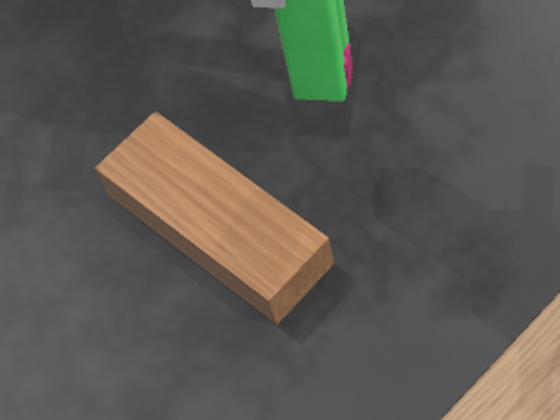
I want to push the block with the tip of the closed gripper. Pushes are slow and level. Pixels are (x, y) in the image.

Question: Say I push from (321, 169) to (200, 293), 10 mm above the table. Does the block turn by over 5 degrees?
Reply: Yes.
